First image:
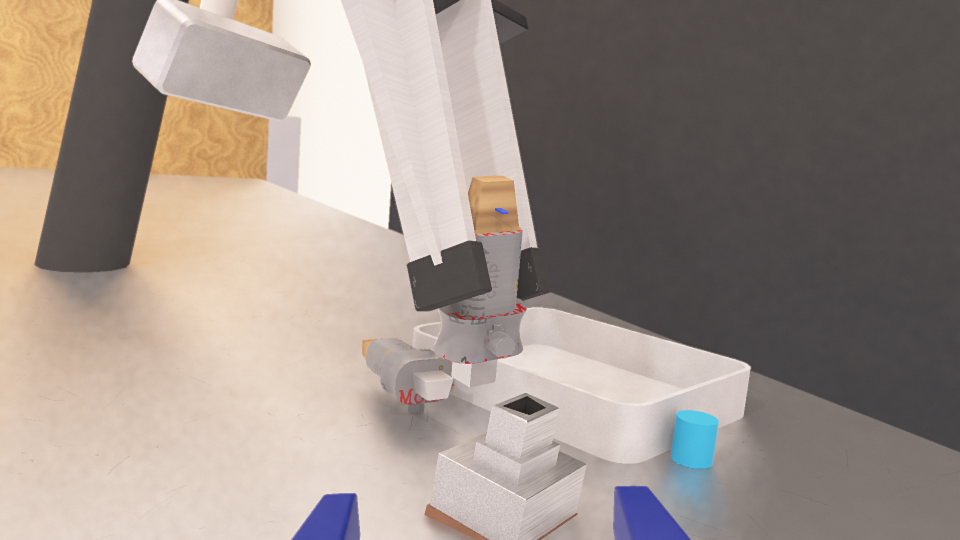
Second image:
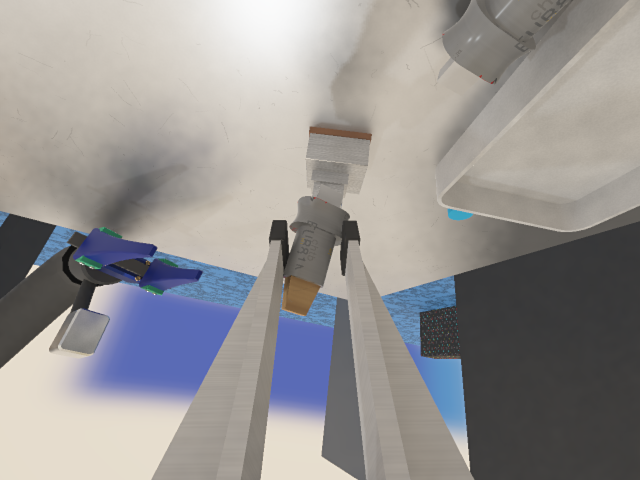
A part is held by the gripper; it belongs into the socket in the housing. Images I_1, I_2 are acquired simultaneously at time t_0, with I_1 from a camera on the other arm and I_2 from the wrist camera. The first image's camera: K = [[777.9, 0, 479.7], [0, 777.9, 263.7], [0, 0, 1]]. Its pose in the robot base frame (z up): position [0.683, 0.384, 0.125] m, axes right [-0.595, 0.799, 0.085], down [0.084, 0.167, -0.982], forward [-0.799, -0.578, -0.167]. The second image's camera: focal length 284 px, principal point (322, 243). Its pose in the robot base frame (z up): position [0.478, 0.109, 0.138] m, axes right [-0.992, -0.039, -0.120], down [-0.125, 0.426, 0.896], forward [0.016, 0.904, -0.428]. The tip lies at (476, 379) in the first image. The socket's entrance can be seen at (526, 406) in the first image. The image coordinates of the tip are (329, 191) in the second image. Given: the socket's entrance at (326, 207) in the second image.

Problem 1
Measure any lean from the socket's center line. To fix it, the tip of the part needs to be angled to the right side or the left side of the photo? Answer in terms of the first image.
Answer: It needs to be angled to the left side.

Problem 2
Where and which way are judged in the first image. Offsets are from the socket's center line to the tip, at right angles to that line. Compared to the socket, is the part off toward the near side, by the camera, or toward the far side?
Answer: Toward the far side, 11.7 mm.

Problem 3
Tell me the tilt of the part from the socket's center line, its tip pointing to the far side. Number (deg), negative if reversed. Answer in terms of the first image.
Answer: +6

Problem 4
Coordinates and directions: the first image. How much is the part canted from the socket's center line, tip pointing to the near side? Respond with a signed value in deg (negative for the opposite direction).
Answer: -6

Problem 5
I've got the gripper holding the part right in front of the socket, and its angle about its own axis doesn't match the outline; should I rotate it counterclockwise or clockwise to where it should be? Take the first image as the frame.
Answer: Rotate it 23° counterclockwise.
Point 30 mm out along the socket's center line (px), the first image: (544, 316)
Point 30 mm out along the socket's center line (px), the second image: (320, 252)
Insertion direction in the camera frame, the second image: [0.12, -0.94, 0.33]
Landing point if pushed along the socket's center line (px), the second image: (329, 190)
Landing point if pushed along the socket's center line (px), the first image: (475, 382)
